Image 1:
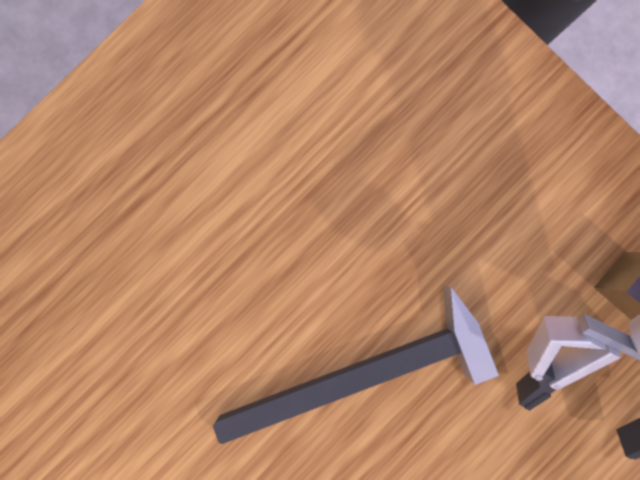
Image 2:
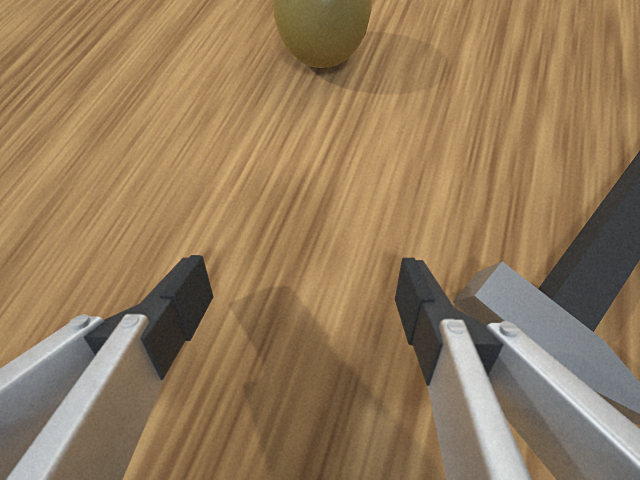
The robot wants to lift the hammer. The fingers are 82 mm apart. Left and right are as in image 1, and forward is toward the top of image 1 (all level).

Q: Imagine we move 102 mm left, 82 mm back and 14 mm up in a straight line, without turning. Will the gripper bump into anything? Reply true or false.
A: false
